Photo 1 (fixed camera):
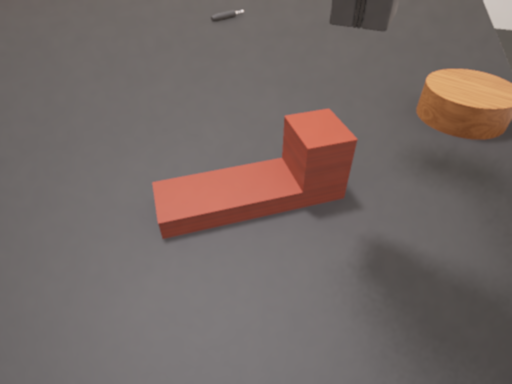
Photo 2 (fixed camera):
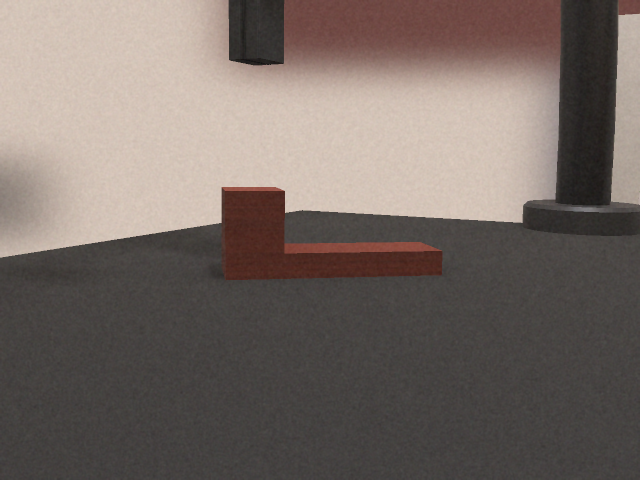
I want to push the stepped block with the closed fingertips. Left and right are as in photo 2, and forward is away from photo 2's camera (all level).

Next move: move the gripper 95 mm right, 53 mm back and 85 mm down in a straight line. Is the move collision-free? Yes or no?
Yes
